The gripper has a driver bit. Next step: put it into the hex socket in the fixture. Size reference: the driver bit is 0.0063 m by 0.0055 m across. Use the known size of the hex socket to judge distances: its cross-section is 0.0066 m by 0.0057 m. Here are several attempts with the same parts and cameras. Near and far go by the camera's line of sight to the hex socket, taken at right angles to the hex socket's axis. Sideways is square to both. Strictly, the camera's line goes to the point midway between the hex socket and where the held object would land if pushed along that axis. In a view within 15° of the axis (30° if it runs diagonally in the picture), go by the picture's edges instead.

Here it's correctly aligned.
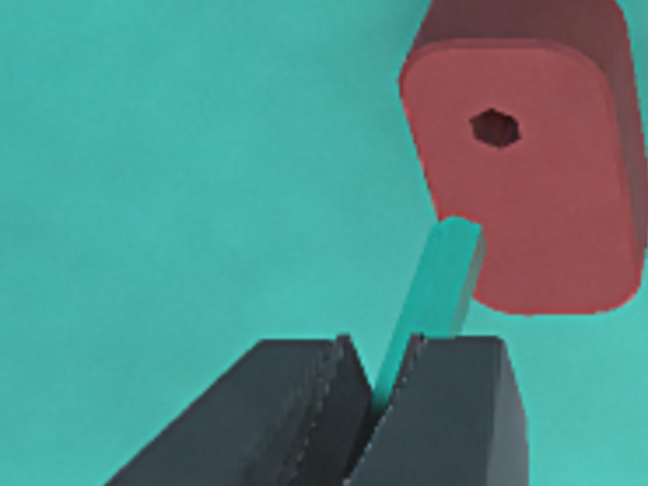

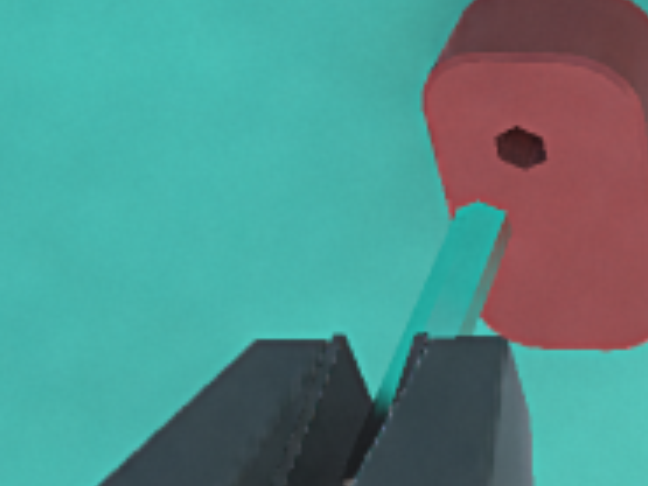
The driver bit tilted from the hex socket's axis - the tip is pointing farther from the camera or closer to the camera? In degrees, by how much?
closer, 10°
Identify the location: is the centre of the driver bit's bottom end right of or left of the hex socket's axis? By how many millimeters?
left, 1 mm
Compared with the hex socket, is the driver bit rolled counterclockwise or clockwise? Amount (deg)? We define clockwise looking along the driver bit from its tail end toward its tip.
0°
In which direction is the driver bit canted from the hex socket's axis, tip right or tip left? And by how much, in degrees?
0°
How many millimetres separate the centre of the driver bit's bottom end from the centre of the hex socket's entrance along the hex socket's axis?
11 mm

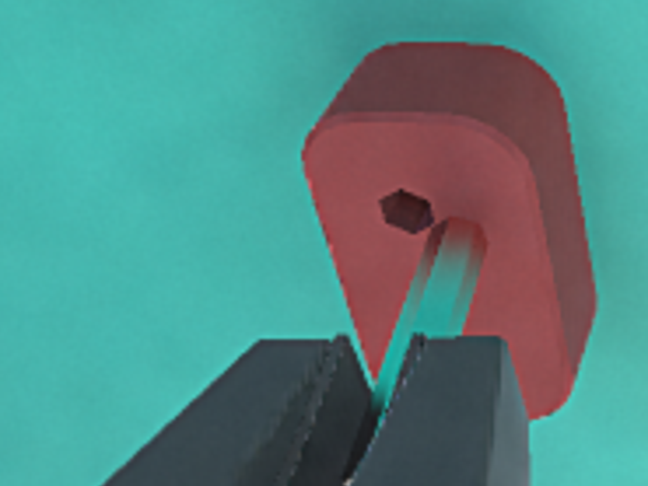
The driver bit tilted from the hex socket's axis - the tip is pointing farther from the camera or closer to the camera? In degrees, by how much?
closer, 3°
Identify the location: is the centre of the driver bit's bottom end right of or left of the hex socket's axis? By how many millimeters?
right, 6 mm
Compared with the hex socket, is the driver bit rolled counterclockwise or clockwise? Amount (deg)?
counterclockwise, 7°
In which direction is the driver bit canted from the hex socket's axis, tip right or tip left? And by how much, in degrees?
left, 5°
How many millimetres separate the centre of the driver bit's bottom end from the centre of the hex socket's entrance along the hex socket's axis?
2 mm

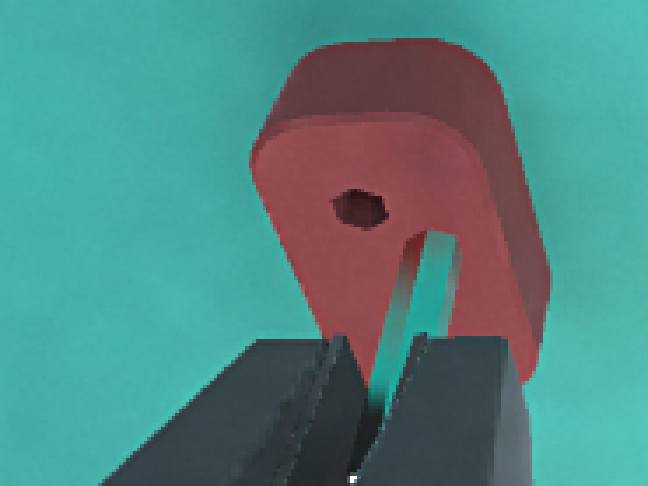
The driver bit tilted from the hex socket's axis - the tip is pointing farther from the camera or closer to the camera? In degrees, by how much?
farther, 3°
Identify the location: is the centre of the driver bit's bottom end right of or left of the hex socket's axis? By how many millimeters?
right, 9 mm
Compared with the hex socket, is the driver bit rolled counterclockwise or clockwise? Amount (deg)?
clockwise, 2°
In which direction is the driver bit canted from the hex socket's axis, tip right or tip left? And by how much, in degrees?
left, 2°
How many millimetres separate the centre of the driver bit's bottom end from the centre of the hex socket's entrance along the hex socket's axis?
6 mm

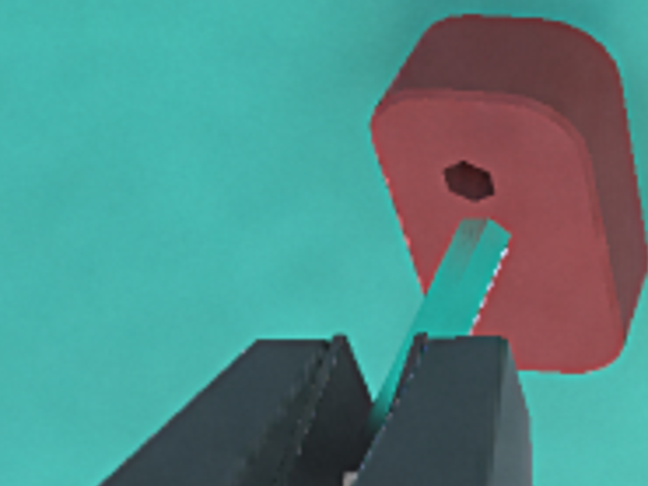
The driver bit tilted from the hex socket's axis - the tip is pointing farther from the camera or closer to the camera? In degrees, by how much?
0°
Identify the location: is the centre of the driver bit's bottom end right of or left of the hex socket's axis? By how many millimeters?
right, 4 mm
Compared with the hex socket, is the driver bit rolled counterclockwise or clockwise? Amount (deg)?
clockwise, 22°
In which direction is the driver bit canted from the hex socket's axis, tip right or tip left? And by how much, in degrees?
left, 1°
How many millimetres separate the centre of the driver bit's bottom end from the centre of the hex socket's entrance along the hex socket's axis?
8 mm

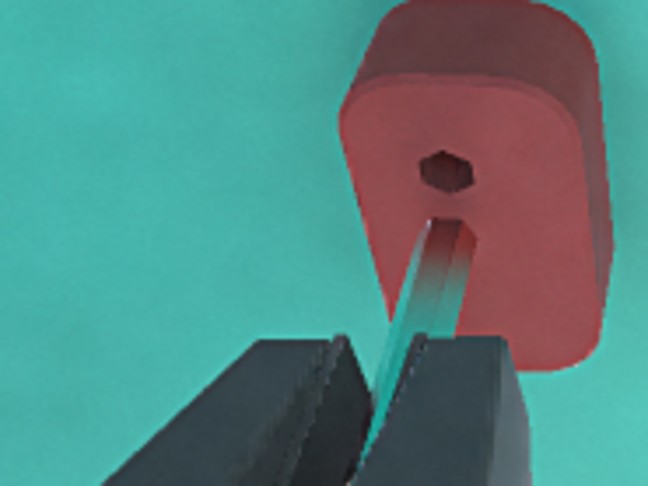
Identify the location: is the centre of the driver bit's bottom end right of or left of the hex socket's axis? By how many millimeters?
right, 2 mm
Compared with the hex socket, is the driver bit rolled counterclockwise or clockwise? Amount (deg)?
counterclockwise, 24°
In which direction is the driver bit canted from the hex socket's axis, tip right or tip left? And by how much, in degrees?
left, 1°
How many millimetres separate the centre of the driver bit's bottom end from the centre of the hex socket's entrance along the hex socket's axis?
3 mm

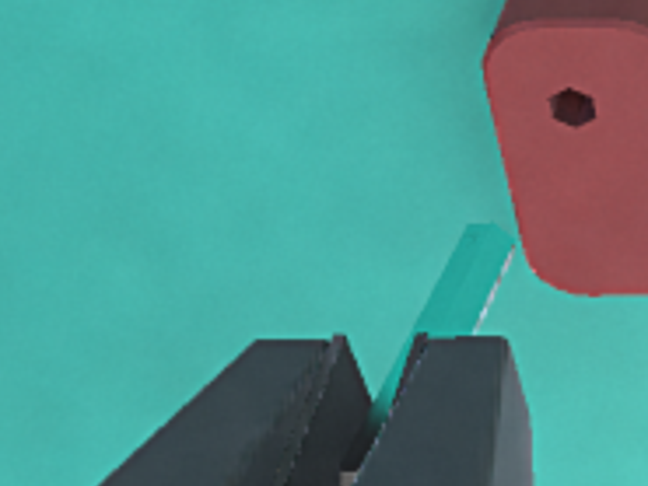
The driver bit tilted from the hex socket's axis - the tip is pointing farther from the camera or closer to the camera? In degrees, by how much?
closer, 3°
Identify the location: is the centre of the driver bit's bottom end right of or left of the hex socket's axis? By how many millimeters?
left, 5 mm
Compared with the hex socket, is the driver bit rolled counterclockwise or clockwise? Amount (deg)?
clockwise, 19°
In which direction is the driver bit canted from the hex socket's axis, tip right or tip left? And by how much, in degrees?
right, 6°
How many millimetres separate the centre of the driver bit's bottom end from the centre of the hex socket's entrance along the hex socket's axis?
26 mm

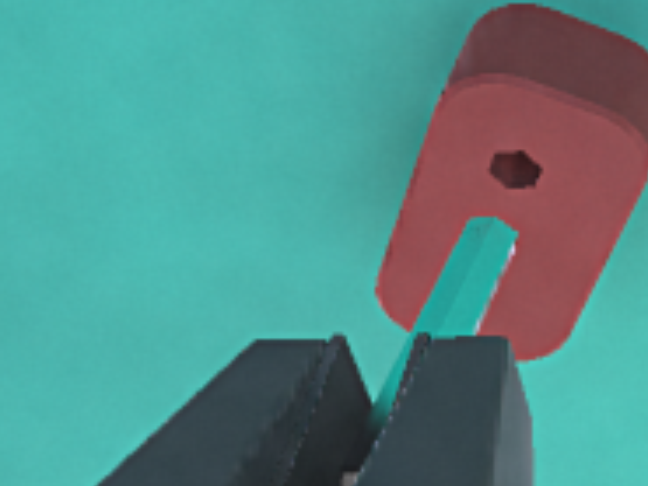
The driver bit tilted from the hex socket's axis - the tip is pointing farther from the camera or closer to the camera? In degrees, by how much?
closer, 4°
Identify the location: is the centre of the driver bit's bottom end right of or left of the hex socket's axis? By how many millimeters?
0 mm
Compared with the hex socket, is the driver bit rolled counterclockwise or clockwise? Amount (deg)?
counterclockwise, 7°
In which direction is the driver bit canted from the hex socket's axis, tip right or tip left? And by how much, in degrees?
right, 5°
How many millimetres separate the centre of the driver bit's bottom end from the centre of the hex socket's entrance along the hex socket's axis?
11 mm
